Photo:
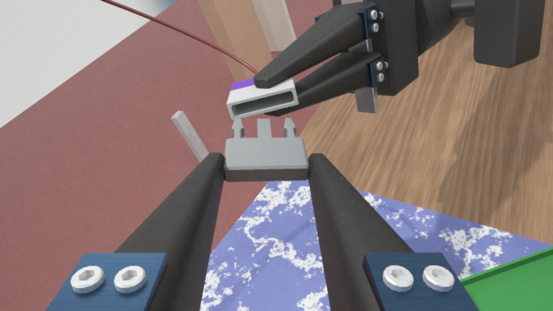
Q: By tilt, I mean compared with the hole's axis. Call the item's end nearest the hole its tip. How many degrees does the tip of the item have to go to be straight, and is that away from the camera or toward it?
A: 7°, away from the camera
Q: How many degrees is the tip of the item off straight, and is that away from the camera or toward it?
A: 7°, toward the camera
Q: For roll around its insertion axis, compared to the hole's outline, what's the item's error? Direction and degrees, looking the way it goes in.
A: Clockwise 15°
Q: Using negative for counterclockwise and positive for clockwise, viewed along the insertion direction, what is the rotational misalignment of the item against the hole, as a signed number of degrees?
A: +15°
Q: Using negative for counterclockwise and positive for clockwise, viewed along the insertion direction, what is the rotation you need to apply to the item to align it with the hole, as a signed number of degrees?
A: -15°
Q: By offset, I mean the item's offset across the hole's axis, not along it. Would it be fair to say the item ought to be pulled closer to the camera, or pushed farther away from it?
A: pulled
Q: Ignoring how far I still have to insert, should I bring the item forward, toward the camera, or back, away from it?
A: I should bring it forward.
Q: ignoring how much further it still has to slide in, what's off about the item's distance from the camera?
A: it's too far
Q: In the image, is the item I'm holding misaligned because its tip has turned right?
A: No
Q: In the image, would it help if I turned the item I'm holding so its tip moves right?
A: Yes
